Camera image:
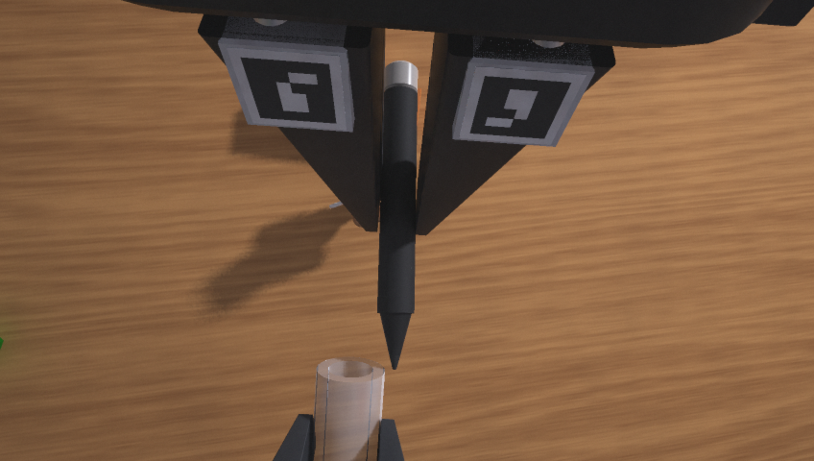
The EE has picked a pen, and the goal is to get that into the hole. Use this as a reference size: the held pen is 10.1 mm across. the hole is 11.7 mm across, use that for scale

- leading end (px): [394, 369]
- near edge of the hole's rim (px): [349, 377]
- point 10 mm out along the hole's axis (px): [353, 331]
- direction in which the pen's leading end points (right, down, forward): [-0.02, 0.98, -0.20]
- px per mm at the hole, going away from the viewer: 1.5
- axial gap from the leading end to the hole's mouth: 0 mm
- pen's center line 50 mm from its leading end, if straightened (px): [407, 178]
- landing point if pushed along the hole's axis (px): [394, 370]
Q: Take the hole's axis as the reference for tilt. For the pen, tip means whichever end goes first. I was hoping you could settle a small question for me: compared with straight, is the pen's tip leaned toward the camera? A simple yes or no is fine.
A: Yes
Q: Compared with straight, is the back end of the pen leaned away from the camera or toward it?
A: Away from the camera
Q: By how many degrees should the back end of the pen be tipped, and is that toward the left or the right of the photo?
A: 2.1°, toward the right.
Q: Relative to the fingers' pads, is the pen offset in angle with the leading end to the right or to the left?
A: right
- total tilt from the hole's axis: 16.3°
